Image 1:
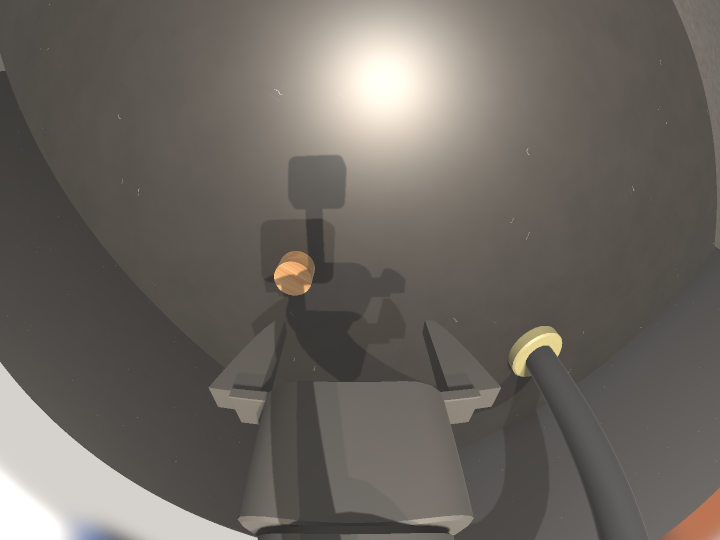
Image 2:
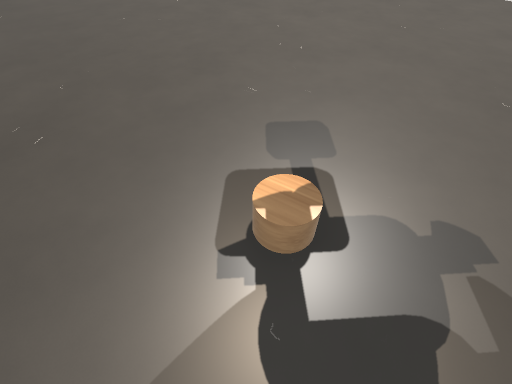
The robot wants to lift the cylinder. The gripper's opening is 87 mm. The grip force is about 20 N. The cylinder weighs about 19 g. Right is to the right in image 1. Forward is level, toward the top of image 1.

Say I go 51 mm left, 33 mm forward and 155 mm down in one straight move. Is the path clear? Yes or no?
No
